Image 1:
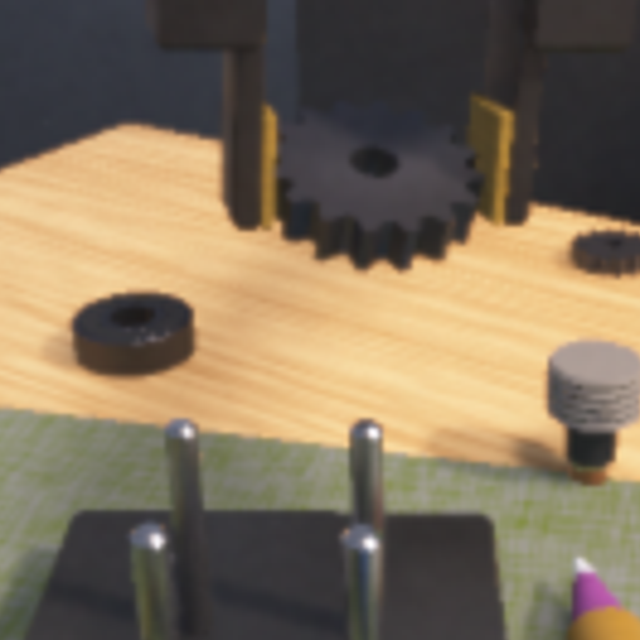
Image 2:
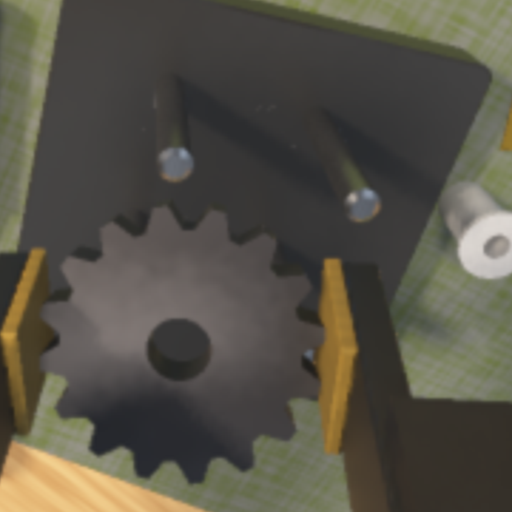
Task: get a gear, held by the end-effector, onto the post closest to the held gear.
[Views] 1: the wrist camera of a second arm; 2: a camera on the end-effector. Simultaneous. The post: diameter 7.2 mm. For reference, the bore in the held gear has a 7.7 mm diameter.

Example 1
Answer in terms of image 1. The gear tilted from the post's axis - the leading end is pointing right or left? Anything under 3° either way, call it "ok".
left

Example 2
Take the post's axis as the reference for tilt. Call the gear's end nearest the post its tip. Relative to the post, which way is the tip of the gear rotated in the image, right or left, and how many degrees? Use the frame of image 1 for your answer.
Left, 8 degrees

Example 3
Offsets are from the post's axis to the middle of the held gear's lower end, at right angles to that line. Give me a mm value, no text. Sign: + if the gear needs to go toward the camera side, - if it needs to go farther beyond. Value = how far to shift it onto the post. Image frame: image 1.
-4.0

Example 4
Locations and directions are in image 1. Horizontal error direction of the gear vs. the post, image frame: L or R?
R

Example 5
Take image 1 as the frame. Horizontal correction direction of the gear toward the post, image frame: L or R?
L

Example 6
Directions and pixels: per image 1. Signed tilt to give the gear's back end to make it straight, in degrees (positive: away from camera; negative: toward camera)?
+17°

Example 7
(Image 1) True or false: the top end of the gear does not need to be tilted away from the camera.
False

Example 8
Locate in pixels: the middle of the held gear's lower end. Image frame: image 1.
(367, 203)

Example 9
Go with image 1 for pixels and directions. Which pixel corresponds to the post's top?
(361, 532)

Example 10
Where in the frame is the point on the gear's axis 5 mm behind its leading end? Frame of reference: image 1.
(371, 177)

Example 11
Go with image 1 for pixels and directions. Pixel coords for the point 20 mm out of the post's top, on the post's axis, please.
(359, 437)

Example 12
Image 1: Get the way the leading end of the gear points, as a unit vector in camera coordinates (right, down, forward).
[-0.09, 0.73, 0.68]

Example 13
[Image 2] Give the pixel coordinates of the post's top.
(175, 167)

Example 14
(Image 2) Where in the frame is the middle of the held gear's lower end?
(181, 332)

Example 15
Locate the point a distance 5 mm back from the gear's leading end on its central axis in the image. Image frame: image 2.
(180, 342)

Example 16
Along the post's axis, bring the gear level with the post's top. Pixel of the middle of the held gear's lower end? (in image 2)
(170, 146)

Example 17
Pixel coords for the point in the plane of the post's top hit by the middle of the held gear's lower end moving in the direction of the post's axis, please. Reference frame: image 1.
(372, 545)
